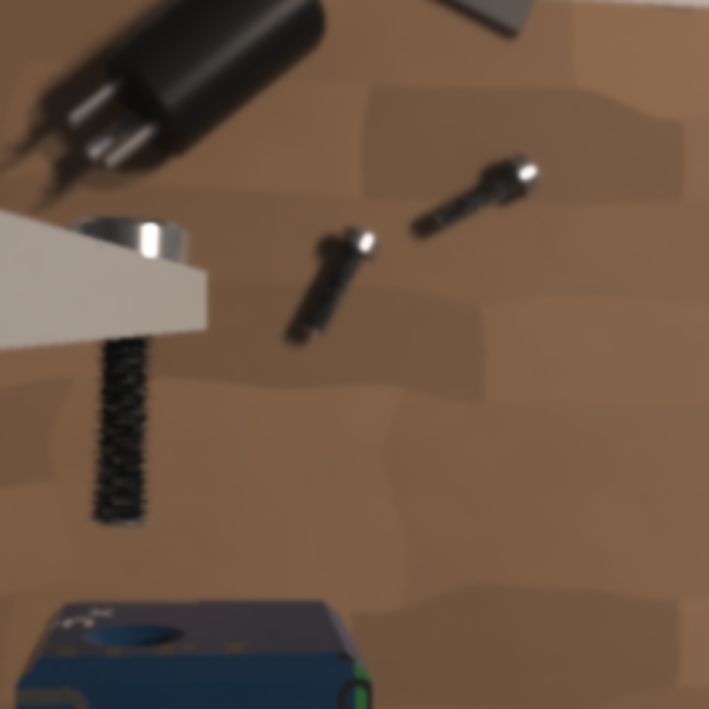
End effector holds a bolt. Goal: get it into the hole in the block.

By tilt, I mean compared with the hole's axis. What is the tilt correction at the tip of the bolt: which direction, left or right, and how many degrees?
Right, 2°
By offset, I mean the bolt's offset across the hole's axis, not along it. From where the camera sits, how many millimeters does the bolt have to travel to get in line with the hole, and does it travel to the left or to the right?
1.3 mm, to the right
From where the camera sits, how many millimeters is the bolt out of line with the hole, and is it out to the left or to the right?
1.3 mm, to the left
